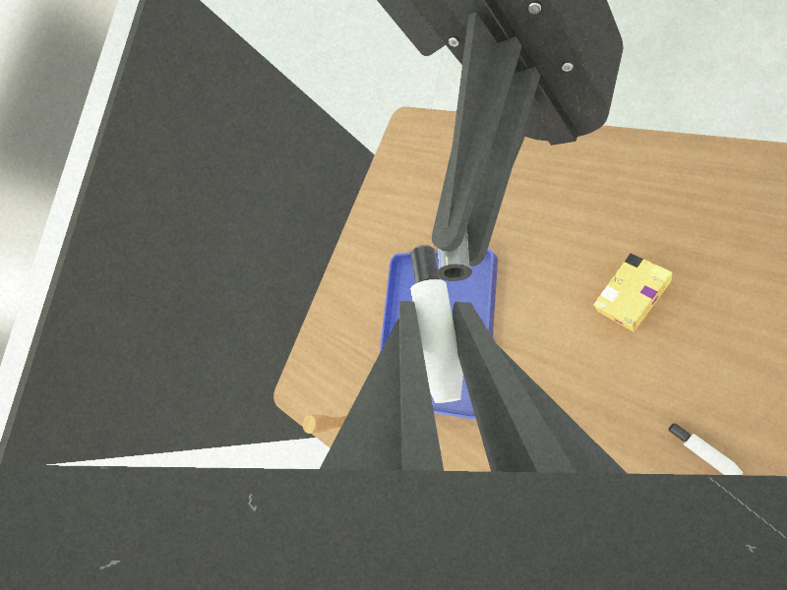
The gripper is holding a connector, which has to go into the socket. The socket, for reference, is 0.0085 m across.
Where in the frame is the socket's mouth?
x=454, y=272

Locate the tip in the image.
x=421, y=248

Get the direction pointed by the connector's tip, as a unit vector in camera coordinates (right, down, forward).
[-0.13, -0.93, 0.34]

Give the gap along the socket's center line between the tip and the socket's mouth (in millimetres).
6.8 mm

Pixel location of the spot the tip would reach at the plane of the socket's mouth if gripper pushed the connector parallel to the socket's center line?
x=421, y=231

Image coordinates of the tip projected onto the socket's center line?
x=454, y=287

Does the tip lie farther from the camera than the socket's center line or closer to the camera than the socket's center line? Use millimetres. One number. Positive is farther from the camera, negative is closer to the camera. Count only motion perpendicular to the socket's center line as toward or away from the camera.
-30.2

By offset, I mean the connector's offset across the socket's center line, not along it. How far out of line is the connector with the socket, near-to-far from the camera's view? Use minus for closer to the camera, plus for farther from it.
-30.2 mm

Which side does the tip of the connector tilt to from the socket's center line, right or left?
Left

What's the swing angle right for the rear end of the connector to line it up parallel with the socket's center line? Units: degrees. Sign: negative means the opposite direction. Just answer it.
-8.3

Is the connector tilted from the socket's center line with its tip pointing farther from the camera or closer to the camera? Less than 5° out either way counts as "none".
Closer

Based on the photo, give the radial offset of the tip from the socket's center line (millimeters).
32.4 mm
